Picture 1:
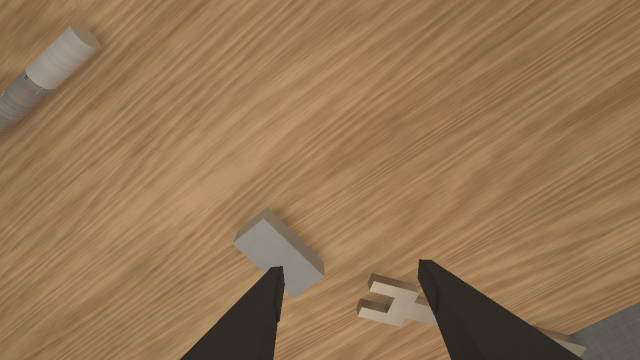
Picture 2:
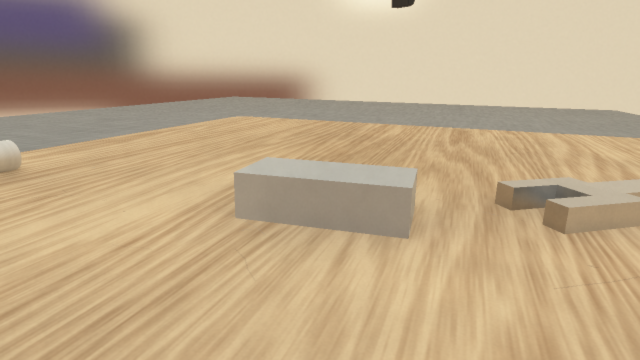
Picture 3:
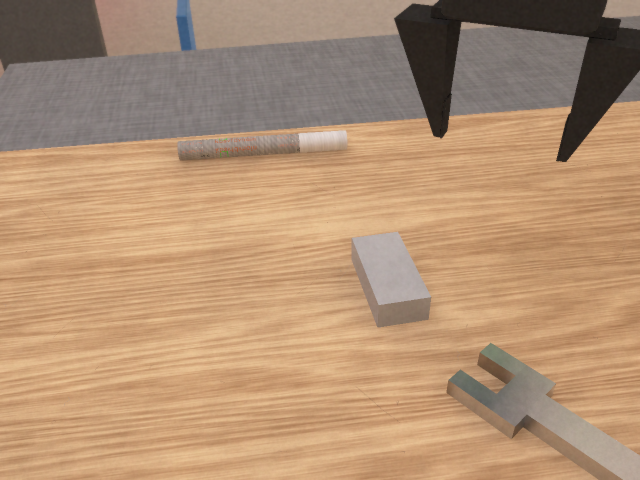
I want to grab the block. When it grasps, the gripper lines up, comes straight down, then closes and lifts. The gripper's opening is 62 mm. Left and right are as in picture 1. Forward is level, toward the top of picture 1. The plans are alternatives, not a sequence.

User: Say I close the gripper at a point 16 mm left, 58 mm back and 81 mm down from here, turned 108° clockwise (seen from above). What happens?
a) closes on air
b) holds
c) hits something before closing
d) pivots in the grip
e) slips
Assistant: e

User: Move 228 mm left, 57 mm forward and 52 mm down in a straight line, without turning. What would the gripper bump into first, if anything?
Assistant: Nothing

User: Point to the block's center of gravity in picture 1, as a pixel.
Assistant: (280, 253)

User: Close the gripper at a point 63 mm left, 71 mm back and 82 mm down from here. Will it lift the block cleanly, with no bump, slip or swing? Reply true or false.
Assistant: false

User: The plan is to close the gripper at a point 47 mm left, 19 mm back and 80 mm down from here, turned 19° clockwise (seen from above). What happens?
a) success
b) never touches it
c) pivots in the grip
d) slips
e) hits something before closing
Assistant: d

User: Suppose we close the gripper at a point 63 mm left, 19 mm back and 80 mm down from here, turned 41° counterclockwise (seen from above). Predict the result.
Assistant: It's held firmly, and lifts cleanly.

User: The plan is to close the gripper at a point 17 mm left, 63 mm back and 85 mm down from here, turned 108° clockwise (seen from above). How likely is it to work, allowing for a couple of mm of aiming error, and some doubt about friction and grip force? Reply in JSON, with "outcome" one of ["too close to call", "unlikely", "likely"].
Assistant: {"outcome": "unlikely"}

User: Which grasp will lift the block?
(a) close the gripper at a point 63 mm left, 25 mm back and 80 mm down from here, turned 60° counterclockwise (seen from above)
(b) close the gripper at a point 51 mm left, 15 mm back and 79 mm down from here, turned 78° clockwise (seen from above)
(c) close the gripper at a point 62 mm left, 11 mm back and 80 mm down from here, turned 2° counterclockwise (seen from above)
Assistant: (a)

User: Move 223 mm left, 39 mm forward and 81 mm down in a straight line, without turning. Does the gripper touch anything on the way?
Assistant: Yes
